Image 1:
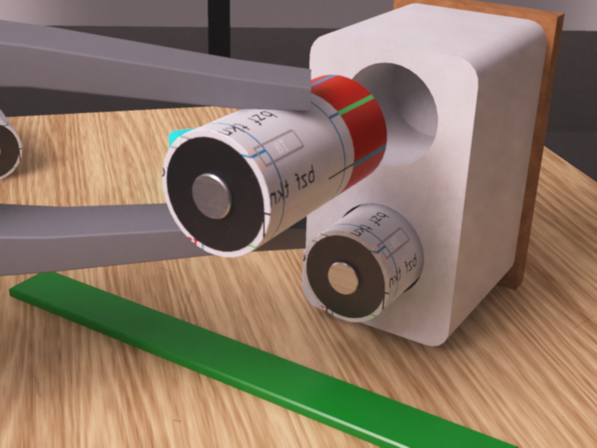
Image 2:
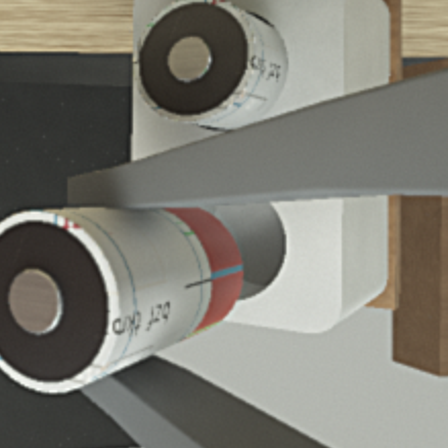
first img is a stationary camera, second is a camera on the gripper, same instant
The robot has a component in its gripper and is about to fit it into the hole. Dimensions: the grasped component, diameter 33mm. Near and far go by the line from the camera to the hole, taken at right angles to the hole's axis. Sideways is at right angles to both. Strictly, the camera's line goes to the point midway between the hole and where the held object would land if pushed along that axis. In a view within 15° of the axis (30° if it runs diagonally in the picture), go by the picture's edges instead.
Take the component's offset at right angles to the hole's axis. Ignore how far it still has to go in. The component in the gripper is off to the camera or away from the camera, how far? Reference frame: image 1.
To the camera, 2.1 mm.
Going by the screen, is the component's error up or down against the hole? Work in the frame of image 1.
The error is up on the screen.
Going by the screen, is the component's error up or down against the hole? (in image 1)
The error is up on the screen.
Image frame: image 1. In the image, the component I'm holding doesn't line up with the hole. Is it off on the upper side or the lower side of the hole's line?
upper
